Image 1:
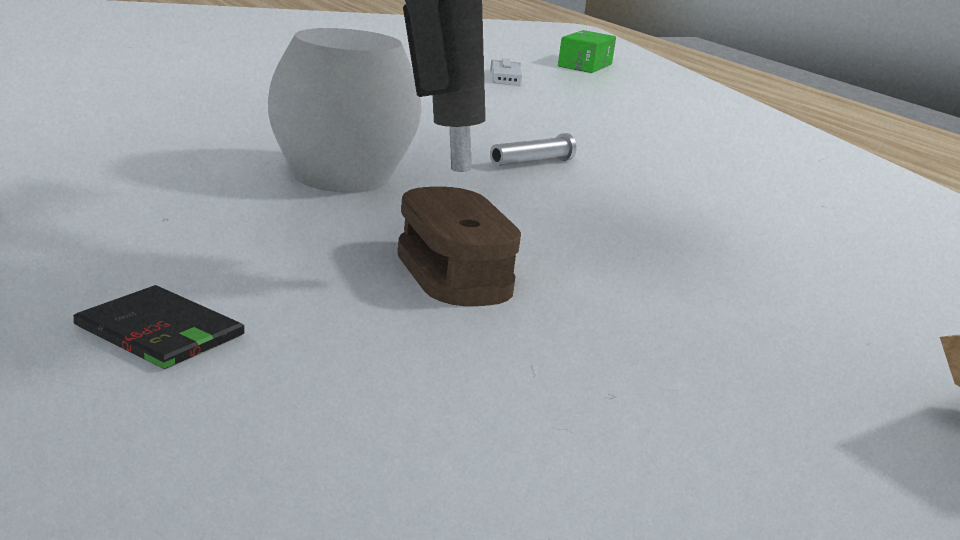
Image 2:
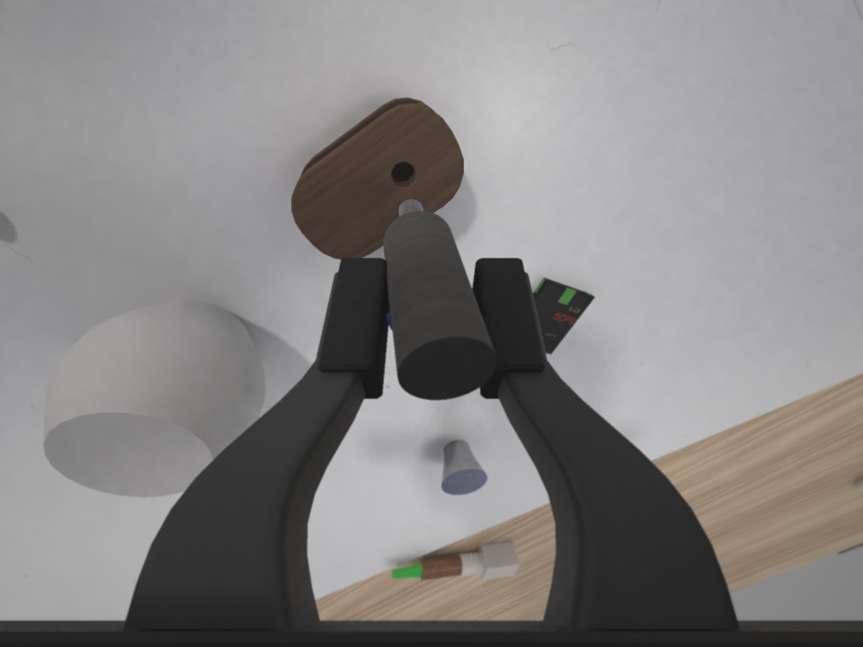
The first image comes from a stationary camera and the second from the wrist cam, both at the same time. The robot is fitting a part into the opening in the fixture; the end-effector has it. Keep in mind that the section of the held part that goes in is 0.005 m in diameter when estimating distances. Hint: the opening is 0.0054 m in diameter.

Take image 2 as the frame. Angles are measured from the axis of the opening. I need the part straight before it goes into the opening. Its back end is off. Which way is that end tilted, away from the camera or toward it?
Away from the camera.

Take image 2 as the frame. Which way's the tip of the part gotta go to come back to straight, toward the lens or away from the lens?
Away

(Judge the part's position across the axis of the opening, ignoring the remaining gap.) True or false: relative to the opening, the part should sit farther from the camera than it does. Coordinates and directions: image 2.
False

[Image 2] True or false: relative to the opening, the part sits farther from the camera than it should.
True

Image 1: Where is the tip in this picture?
[461, 169]

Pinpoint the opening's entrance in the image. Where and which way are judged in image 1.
[469, 222]

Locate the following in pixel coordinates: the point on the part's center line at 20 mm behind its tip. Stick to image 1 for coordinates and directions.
[458, 87]

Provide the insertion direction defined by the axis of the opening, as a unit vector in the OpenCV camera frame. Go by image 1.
[-0.11, 0.92, 0.38]

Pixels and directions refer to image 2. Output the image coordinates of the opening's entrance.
[403, 174]

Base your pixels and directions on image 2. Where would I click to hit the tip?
[410, 210]

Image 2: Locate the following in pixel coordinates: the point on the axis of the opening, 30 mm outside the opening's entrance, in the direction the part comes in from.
[421, 225]

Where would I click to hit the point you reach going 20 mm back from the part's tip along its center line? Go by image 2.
[424, 269]

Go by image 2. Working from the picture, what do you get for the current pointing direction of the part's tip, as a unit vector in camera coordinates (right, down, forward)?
[-0.15, -0.70, 0.70]

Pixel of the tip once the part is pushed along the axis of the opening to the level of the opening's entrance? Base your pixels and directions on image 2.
[404, 189]

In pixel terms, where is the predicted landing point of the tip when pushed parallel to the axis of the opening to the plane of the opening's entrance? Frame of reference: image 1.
[456, 220]

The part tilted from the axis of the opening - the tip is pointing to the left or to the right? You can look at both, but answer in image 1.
Right
